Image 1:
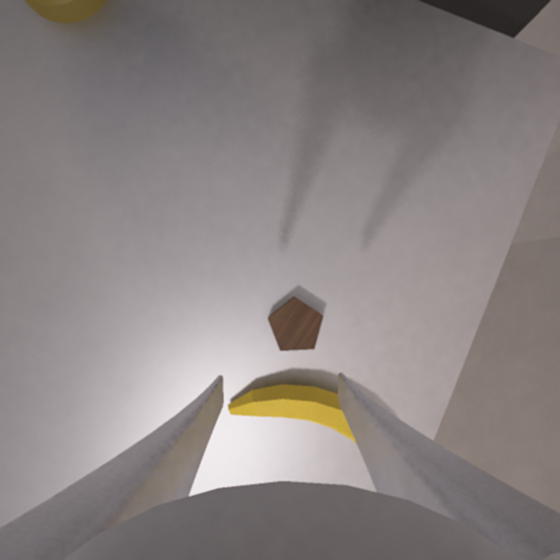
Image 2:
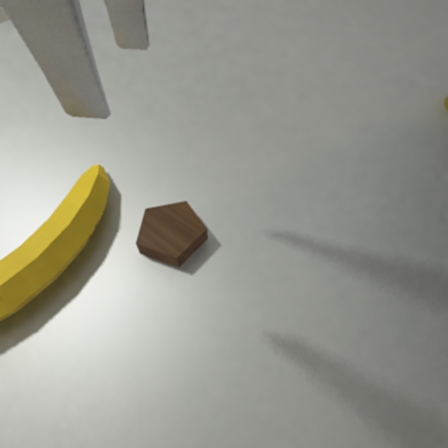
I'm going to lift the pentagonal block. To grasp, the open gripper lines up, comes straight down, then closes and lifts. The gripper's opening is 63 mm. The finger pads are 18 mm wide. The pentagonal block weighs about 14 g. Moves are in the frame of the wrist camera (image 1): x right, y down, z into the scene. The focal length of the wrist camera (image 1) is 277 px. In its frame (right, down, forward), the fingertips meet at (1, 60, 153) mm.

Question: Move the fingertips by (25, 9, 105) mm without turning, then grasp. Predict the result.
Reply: A finger catches its edge, and pushes it aside.
